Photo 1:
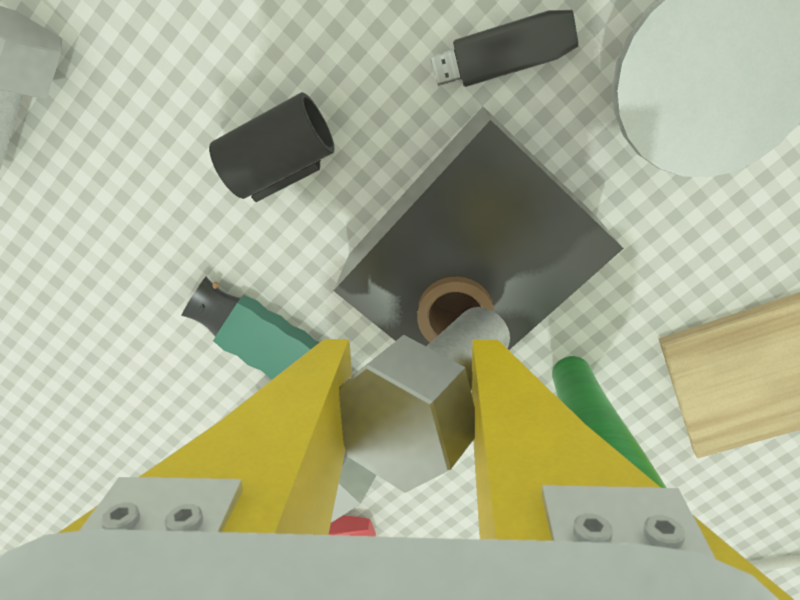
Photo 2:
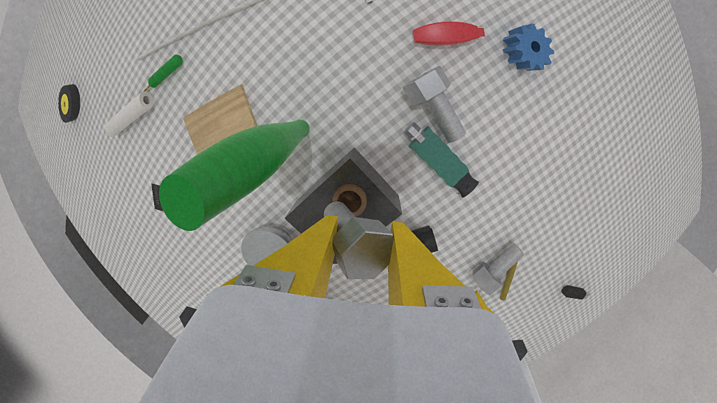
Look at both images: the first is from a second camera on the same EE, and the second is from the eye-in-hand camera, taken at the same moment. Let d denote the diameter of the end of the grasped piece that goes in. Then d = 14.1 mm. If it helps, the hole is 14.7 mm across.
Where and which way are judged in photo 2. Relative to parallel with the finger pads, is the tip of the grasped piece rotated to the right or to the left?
left

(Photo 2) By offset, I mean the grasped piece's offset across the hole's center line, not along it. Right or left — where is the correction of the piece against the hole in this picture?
Right

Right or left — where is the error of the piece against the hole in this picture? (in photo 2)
Left

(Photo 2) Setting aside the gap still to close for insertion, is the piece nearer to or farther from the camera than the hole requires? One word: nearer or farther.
farther

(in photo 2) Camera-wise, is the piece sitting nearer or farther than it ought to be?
farther

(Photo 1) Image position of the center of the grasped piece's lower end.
(483, 333)

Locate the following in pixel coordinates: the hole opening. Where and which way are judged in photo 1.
(455, 317)

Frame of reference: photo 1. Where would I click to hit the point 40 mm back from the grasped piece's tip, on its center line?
(400, 416)

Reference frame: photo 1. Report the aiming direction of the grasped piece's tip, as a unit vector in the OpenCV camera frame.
[0.52, -0.37, 0.77]

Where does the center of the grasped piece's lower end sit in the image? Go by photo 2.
(335, 212)

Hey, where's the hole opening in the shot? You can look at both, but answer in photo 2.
(349, 202)

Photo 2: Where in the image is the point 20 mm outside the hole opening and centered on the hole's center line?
(345, 217)

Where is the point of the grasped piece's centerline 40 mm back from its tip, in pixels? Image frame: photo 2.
(364, 250)

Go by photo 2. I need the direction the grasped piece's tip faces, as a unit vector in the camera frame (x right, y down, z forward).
[-0.40, -0.39, 0.83]

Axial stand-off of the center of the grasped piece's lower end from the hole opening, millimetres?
12 mm

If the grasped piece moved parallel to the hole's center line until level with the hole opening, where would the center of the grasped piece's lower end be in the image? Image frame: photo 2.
(338, 203)

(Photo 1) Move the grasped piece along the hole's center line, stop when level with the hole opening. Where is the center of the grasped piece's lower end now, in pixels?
(480, 312)

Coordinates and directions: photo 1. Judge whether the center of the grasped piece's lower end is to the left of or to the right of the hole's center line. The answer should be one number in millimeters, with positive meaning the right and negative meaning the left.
7

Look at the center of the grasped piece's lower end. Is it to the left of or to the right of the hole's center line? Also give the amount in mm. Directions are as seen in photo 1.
right, 7 mm
